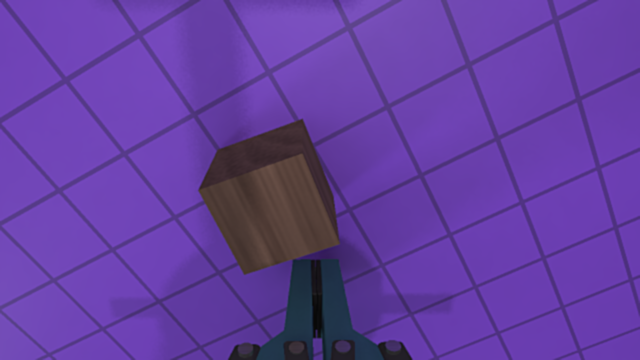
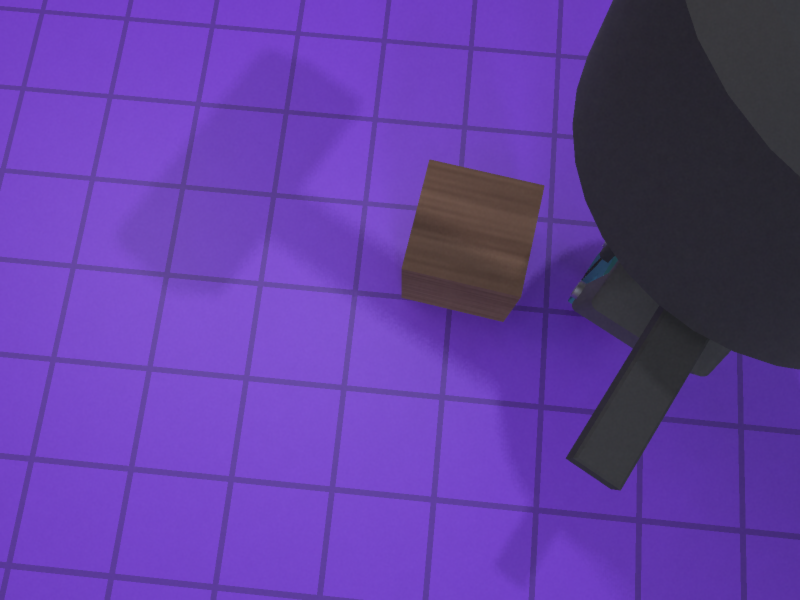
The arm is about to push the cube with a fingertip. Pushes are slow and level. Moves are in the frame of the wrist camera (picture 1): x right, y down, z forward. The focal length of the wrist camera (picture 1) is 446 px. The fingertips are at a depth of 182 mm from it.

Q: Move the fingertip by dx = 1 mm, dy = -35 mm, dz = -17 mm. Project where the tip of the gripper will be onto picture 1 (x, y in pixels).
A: (318, 196)

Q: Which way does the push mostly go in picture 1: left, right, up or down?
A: up

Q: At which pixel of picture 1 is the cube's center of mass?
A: (274, 193)

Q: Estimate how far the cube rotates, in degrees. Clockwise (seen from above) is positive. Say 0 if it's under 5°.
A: -14
